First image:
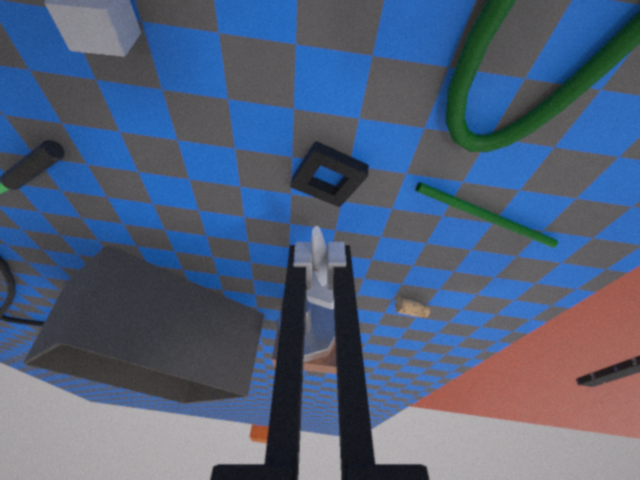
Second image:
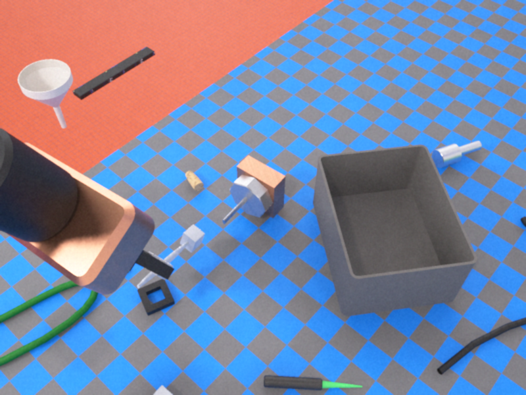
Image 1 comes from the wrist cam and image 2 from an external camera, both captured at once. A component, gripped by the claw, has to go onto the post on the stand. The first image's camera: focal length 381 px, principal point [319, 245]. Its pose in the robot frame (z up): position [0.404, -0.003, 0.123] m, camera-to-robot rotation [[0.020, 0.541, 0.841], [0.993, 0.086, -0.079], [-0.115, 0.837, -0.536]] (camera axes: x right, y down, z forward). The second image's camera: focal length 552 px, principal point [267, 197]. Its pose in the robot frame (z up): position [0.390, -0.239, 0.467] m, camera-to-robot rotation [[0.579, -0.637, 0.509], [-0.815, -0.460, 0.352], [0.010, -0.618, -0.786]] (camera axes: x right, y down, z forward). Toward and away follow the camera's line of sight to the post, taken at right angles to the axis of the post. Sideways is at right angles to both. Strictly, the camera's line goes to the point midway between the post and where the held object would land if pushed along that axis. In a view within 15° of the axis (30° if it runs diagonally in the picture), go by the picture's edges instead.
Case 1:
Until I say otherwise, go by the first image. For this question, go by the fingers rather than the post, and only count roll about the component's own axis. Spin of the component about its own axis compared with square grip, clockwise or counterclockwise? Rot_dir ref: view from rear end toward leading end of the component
clockwise
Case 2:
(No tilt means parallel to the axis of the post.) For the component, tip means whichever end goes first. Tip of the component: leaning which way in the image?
Right
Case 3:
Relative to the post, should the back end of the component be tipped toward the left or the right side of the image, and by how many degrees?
Toward the right side, 4 degrees
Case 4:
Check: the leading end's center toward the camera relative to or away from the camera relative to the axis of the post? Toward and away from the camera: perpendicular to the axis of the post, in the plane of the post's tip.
toward
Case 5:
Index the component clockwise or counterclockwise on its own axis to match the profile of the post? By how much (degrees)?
counterclockwise, 13 degrees
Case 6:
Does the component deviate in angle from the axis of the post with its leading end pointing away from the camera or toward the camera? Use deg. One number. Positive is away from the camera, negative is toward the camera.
10
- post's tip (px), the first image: [307, 306]
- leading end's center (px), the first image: [325, 290]
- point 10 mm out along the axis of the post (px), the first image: [306, 300]
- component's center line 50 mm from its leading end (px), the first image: [320, 259]
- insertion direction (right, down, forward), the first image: [0.00, 0.54, 0.84]
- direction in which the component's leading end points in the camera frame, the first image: [0.06, 0.38, 0.92]
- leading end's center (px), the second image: [197, 234]
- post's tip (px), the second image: [223, 221]
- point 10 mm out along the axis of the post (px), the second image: [217, 228]
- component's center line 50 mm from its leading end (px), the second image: [161, 265]
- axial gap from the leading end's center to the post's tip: 27 mm
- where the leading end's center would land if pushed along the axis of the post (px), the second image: [215, 216]
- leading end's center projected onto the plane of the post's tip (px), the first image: [325, 308]
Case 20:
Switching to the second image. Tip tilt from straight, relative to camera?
11° away from the camera.
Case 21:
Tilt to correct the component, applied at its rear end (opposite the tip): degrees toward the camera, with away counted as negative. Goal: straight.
-11°
